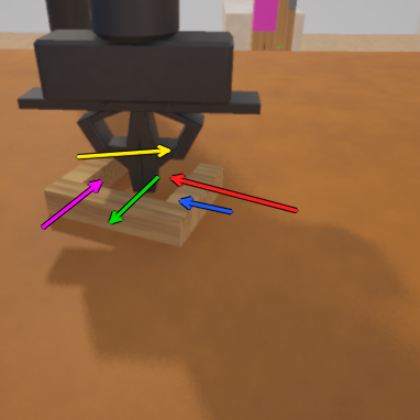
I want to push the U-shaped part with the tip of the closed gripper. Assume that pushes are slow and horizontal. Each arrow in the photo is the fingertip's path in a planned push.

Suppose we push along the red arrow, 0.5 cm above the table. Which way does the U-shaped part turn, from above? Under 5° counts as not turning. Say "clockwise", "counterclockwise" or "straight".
counterclockwise

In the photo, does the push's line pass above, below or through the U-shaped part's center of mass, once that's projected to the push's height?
Above it

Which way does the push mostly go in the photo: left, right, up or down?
left
